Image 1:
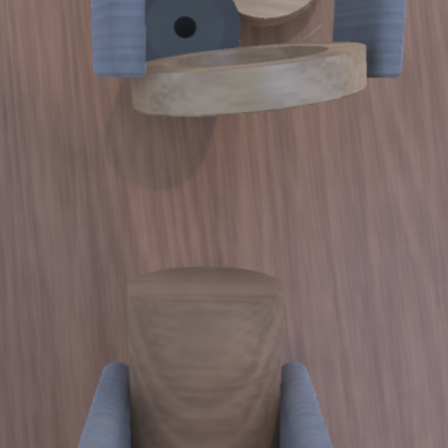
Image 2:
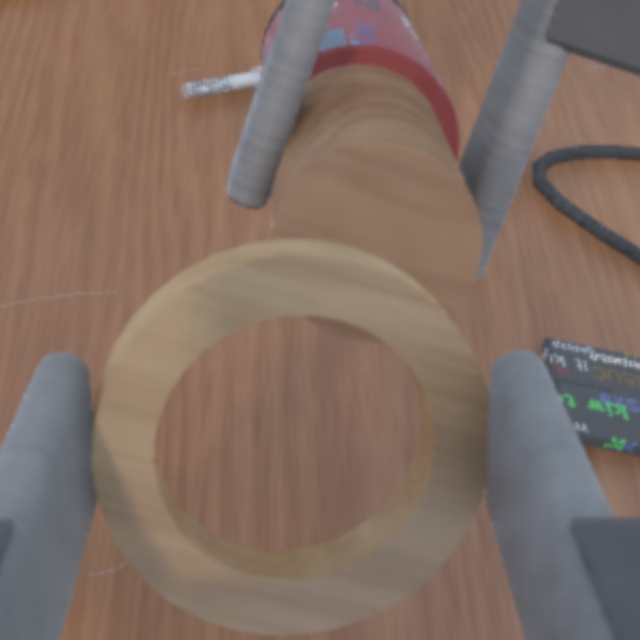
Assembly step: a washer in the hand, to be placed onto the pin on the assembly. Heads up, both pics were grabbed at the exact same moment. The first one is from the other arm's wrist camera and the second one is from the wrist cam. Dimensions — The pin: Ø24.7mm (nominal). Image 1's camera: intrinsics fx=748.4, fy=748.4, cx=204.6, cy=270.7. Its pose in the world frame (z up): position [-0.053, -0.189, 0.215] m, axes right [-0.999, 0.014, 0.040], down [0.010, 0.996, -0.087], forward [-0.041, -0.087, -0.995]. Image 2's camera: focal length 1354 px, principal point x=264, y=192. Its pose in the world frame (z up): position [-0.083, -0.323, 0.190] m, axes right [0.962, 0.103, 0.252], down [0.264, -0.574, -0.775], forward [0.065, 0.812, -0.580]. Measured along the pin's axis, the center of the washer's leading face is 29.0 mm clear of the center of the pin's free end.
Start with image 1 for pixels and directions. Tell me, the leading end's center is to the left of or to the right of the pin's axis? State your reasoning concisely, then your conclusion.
Leading end at x=248, y=95, pin at x=205, y=284
Gap along the axis ≈ 29.0 mm
Pushed straight on, it lands at x=246, y=267
Its miss has a component of 40.8 px to the right
Scale that way ≈ 6.04 px/mm
Offset = 40.8 / 6.04 = 6.8 mm
=> right
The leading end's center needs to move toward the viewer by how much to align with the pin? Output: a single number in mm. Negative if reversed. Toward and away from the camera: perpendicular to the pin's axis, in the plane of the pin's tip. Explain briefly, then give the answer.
Image 1: leading end at x=248, y=95, pin at x=205, y=284
Image 2: leading end at x=287, y=425, pin at x=376, y=244
Let g be the gap along the axis, d the offset away from image 1's camera, and s the offset to the right in image 1
s ≈ 6.8 mm
In image 1 it looks 31.0 mm out along the axis: 0.97 g + 0.26 d - 0.01 s = 31.0
In image 2 it looks 15.7 mm out along the axis: 0.33 g + 0.8 d - 0.49 s = 15.7
Solving: g = 28.8 mm, d = 11.9 mm
=> 11.9
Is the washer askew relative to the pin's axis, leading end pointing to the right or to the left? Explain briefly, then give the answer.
Leading end at x=248, y=95
10 mm back along its center line: x=243, y=31
If it were straight, that would be at x=249, y=31
The difference has a component of 5.9 px to the left
At about 6.27 px/mm, that's 5.9 / 6.27 = 0.9 mm
Its back end leans asin(0.9 / 10) = 5° that way, so its leading end points to the right
=> right
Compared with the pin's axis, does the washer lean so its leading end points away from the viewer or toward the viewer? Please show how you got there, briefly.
If it were straight, the washer would be seen about 89° from end-on
It's seen about 82° from end-on
Its back end leans 89 - 82 = 7° toward the viewer, so its leading end points away from the viewer
=> away
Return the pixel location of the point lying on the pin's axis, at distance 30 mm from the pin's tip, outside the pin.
x=205, y=89
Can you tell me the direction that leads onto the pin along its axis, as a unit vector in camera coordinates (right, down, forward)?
[0.00, 0.97, 0.24]
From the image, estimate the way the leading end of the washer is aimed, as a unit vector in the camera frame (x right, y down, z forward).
[0.10, 0.93, 0.35]
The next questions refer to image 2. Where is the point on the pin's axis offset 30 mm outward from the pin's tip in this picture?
x=396, y=347
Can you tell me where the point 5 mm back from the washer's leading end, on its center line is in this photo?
x=294, y=445
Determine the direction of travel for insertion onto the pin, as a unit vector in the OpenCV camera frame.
[0.02, -0.29, 0.96]
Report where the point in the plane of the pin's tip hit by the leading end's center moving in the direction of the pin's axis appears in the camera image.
x=287, y=314
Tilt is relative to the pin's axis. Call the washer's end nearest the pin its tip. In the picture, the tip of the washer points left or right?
left
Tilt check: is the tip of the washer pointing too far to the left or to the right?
left
